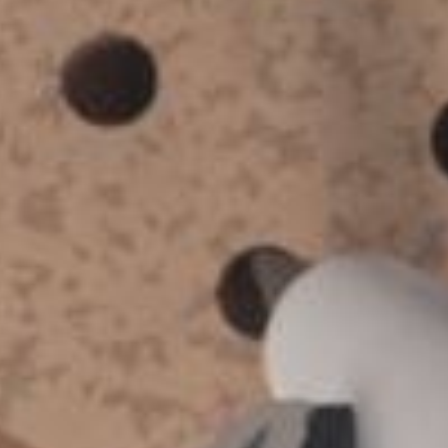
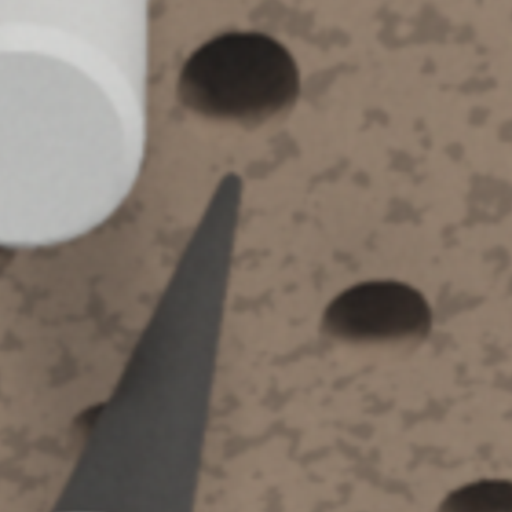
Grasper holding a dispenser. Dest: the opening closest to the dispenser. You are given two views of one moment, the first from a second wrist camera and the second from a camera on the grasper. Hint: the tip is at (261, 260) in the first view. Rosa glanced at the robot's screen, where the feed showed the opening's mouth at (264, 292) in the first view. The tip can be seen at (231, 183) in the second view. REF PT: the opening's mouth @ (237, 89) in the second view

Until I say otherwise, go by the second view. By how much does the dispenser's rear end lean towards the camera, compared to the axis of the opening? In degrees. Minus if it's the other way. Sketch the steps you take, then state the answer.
Tip at (231, 183)
30 mm back along its center line: (168, 377)
If it were straight, that would be at (240, 400)
The difference has a component of 24.2 px closer to the camera
At about 10.46 px/mm, that's 24.2 / 10.46 = 2.3 mm
Its rear end leans asin(2.3 / 30) = 4° that way, so its tip points farther from the camera
Final answer: +4
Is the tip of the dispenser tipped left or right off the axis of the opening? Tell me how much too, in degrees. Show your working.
Tip at (231, 183)
30 mm back along its center line: (168, 377)
If it were straight, that would be at (240, 400)
The difference has a component of 70.4 px left
At about 13.45 px/mm, that's 70.4 / 13.45 = 5.2 mm
Its rear end leans asin(5.2 / 30) = 10° that way, so its tip points right
Final answer: right, 10 degrees
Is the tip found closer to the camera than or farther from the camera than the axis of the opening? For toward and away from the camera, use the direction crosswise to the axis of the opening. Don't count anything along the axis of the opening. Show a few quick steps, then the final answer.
Tip at (231, 183), opening at (237, 89)
Gap along the axis ≈ 8.4 mm
Pushed straight in, it lands at (229, 133)
Its miss has a component of 43.0 px farther from the camera
Scale that way ≈ 10.11 px/mm
Offset = 43.0 / 10.11 = 4.3 mm
Final answer: farther
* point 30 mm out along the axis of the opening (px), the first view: (247, 324)
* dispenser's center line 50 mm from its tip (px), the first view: (346, 335)
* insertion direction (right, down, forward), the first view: [-0.12, 0.03, 0.99]
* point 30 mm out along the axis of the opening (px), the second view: (247, 287)
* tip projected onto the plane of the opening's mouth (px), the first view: (265, 254)
